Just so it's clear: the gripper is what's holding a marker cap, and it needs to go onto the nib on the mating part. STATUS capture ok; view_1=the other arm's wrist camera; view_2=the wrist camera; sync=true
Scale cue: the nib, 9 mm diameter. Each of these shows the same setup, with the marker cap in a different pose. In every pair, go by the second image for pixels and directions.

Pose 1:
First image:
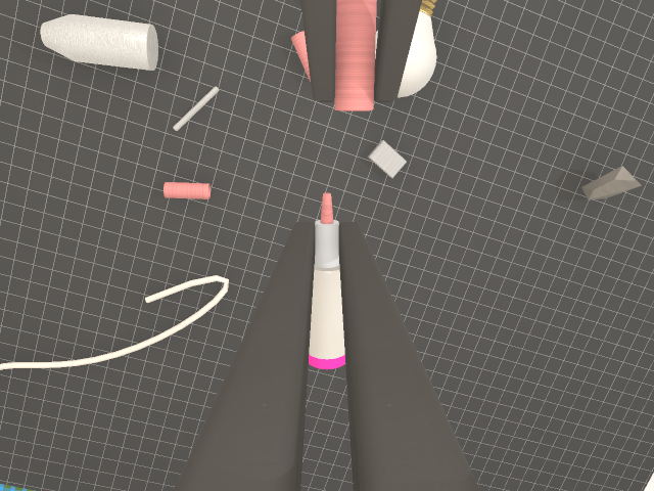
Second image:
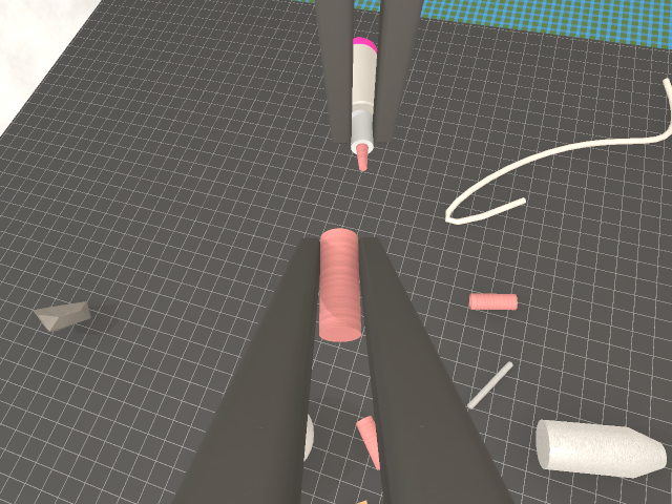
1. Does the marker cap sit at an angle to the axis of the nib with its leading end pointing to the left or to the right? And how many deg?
0.0°
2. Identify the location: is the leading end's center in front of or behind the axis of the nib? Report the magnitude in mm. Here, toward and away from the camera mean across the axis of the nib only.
behind, 4 mm
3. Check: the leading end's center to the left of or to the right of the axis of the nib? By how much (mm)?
left, 9 mm

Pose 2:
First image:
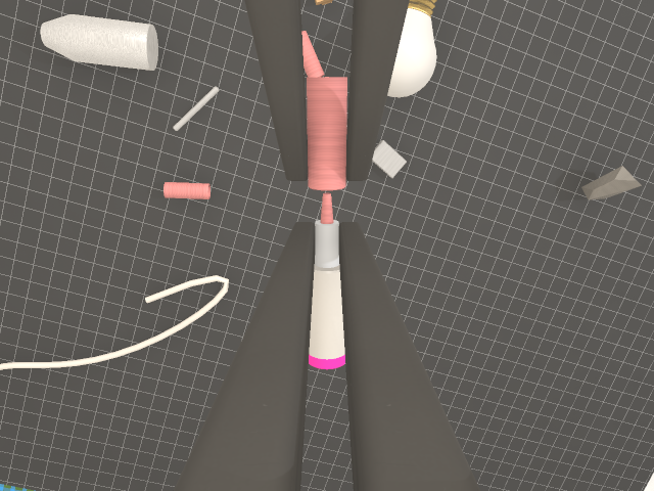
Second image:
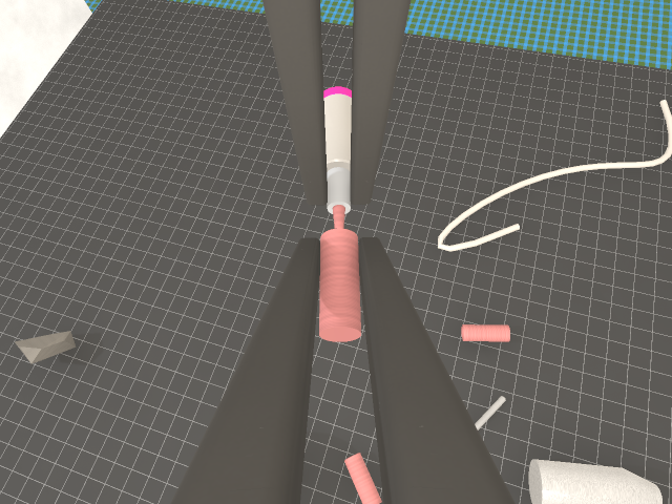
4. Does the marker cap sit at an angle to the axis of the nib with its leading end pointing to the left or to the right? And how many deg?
0.0°
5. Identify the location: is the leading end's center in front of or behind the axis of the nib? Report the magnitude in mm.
0 mm
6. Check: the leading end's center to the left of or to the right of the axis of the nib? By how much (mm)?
0 mm
